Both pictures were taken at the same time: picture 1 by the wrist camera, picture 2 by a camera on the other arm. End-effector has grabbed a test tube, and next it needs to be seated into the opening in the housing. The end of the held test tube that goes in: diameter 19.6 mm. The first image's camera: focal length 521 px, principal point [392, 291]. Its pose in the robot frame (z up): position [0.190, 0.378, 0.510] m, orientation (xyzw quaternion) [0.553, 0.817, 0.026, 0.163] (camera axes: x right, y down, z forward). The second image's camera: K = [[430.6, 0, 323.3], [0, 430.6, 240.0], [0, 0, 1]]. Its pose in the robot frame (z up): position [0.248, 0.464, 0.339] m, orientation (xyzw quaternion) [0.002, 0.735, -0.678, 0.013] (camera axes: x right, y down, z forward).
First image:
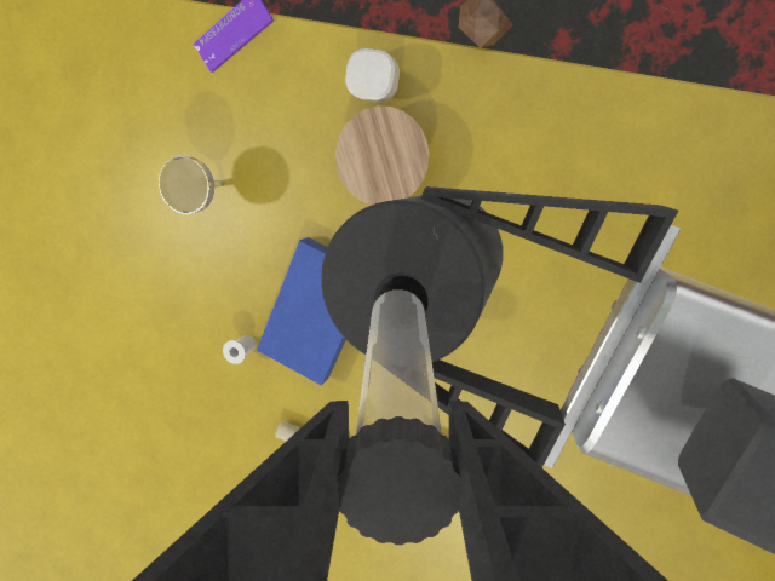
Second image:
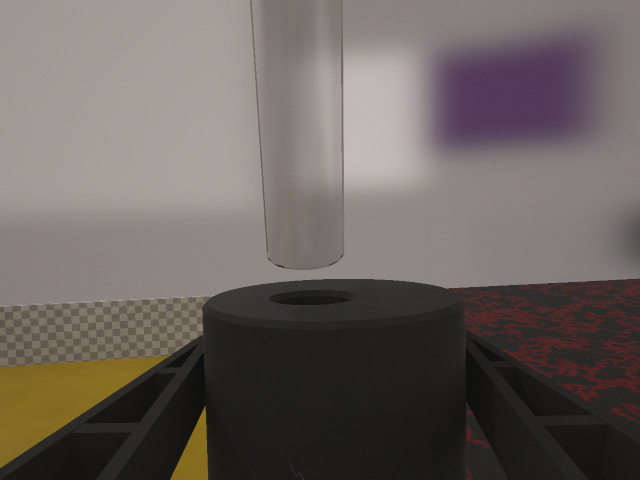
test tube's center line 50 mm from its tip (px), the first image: [398, 374]
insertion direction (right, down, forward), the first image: [0.28, -0.21, 0.94]
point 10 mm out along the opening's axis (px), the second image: [312, 257]
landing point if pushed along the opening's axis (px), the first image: [405, 307]
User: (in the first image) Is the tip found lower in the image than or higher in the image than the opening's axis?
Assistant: lower
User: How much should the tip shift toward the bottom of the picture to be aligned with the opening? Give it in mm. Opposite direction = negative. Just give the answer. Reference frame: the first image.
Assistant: -2.2
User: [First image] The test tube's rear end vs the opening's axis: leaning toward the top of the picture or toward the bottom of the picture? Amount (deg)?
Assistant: down, 5 degrees
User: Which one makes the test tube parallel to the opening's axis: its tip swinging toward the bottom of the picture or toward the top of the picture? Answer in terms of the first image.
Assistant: down
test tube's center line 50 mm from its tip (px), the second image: [297, 39]
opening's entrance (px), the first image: [402, 301]
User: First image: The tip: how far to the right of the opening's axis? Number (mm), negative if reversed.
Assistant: 1.3
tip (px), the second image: [305, 256]
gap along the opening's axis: 10.5 mm
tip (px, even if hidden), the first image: [398, 313]
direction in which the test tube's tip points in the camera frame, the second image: [0.02, 0.95, 0.32]
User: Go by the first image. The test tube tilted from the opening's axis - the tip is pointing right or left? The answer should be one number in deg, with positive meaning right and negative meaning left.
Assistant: -15
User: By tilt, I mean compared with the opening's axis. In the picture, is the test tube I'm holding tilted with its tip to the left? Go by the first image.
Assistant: Yes
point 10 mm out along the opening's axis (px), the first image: [395, 307]
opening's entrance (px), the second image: [313, 296]
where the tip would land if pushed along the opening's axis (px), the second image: [306, 298]
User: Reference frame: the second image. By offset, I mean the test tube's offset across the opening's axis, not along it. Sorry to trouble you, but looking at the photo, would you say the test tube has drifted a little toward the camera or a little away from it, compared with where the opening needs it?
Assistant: toward
